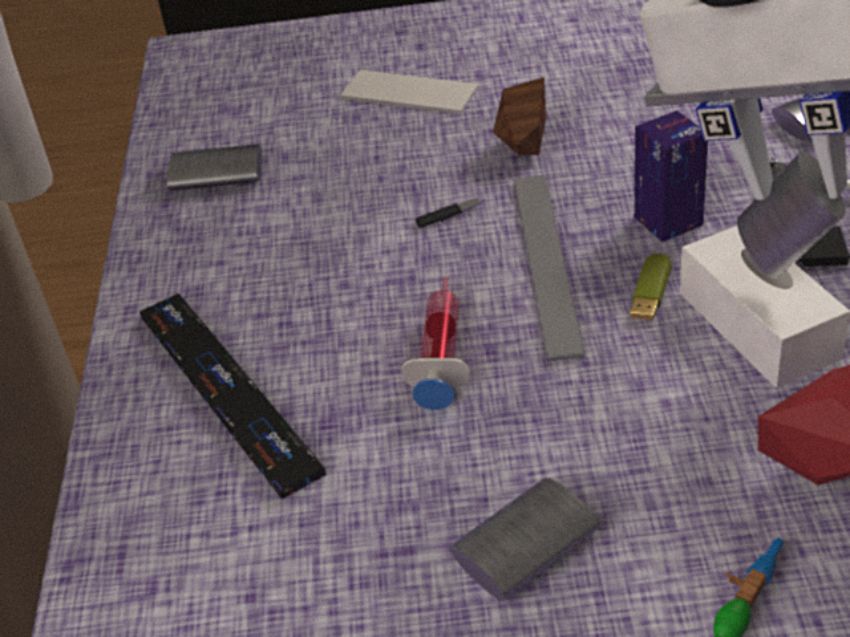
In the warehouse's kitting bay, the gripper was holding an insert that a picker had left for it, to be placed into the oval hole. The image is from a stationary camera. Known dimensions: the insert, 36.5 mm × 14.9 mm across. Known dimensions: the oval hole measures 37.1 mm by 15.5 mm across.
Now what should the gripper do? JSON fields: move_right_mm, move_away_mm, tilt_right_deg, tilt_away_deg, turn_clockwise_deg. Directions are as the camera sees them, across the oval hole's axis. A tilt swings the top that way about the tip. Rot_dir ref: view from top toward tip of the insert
{"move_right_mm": 5.1, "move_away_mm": 7.7, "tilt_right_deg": -27, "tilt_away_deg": 14, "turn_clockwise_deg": 1}

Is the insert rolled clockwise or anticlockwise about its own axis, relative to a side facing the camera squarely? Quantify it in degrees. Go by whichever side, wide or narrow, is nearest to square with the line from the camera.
clockwise, 22 degrees

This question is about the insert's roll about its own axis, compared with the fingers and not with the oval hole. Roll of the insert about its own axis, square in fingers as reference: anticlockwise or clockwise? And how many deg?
clockwise, 33 degrees

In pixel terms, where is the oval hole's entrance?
(766, 268)

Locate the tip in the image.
(758, 246)

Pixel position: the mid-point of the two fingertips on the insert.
(801, 193)

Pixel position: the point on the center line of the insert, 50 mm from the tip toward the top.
(814, 190)

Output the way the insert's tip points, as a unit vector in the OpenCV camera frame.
[-0.29, 0.46, 0.84]

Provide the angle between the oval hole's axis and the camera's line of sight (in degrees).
51 degrees

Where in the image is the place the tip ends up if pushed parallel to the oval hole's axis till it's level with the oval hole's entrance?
(755, 277)

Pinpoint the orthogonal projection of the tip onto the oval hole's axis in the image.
(769, 237)
